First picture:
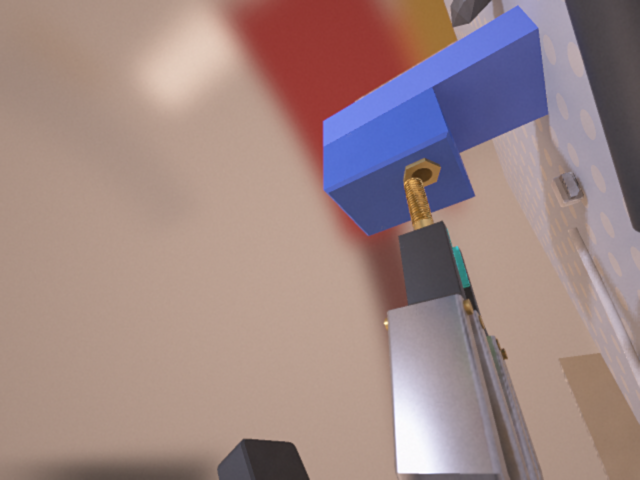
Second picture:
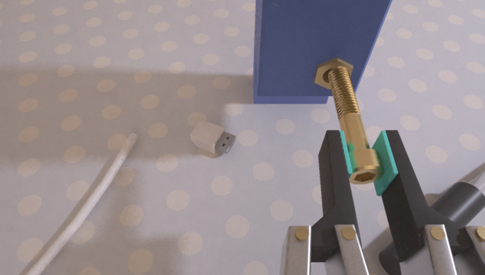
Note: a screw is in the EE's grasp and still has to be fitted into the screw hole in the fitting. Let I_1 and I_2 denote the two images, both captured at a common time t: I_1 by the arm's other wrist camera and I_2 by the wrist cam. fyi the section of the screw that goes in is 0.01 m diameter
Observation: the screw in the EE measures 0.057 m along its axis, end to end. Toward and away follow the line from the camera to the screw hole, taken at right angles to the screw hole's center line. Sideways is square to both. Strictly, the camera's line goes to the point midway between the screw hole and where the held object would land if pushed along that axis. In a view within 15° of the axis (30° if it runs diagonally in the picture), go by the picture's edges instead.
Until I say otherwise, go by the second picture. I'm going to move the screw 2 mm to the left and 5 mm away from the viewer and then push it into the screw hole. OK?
Yes. It's already straight, so go ahead.

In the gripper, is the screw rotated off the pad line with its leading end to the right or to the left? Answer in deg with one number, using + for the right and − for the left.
-2
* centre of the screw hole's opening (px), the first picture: [421, 175]
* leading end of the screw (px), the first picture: [412, 184]
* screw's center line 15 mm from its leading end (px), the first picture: [418, 204]
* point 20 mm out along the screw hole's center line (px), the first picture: [429, 203]
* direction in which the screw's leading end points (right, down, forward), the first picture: [0.00, -0.79, 0.61]
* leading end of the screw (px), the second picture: [338, 72]
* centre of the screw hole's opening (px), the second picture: [333, 75]
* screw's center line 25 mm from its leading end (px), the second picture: [348, 113]
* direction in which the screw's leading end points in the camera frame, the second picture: [-0.03, -0.83, 0.56]
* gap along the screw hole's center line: 4 mm
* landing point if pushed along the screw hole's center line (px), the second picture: [336, 67]
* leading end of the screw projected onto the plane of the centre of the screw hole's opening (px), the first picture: [411, 179]
